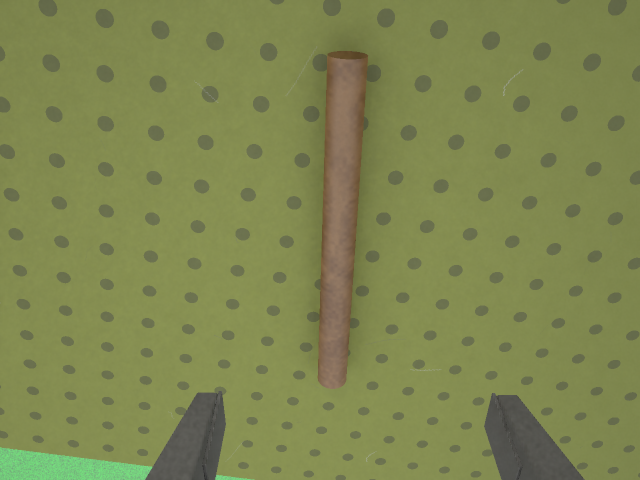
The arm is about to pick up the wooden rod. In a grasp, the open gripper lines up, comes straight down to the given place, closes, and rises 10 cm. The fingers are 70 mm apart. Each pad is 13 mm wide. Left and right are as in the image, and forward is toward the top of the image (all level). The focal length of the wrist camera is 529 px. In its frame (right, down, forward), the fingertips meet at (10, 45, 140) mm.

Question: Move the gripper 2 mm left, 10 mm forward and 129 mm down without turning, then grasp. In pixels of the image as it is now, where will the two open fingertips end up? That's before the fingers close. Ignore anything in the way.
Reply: (262, 177) and (412, 178)

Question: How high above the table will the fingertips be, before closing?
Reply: 9 mm

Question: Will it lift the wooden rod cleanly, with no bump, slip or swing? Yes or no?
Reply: Yes
